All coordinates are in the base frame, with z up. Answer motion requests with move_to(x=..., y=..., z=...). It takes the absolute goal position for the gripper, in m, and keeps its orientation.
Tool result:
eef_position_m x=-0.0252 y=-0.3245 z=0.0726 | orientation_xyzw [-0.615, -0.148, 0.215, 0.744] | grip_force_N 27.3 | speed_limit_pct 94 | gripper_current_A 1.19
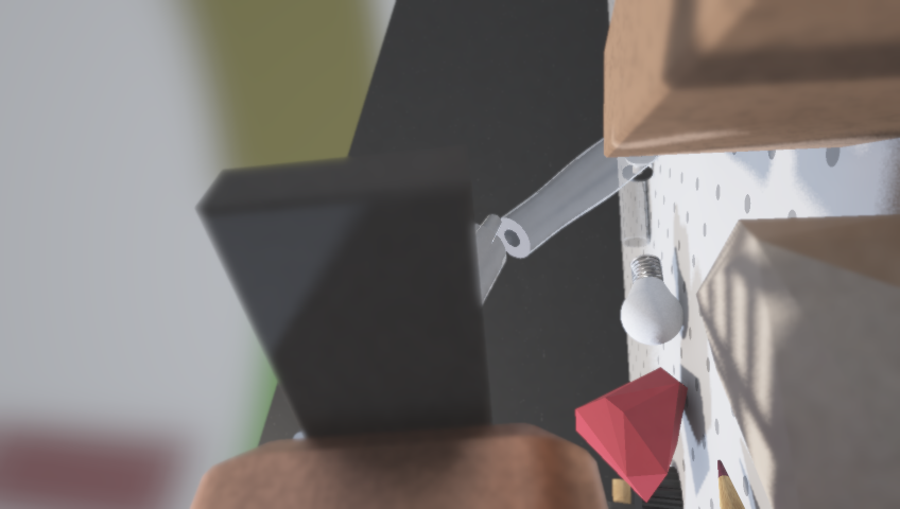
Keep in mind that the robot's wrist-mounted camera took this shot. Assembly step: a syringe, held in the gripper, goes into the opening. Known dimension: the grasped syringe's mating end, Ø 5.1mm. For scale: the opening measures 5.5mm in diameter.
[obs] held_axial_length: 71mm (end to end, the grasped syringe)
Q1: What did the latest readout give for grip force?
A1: 27.3 N

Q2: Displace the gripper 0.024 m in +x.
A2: move_to(x=-0.0012, y=-0.3245, z=0.0726)
